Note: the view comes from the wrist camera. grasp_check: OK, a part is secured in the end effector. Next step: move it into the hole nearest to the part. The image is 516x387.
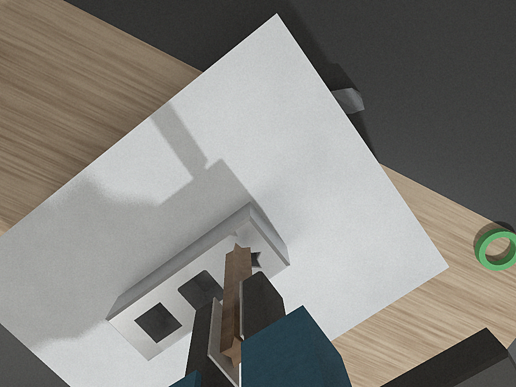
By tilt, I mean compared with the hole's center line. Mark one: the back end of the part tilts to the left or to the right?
right
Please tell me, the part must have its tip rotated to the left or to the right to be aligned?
To the right.
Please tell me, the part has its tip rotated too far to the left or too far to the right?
Too far to the left.
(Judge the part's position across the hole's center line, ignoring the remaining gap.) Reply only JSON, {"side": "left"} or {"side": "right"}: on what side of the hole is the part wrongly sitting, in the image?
{"side": "left"}
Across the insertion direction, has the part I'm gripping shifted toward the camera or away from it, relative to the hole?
It has shifted toward the camera.
